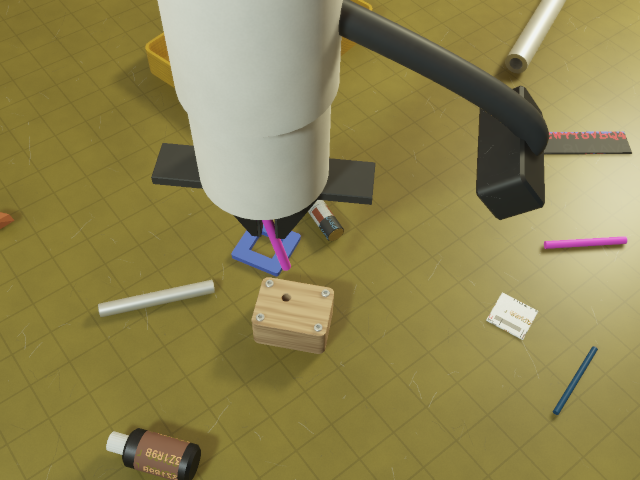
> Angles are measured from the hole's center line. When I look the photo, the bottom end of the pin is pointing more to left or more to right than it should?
right
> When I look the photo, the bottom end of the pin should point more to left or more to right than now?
left
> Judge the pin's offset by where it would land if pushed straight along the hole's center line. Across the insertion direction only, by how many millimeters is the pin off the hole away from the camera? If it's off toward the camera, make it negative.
-4.5 mm
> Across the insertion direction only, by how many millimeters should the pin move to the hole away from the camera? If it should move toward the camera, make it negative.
+4.5 mm
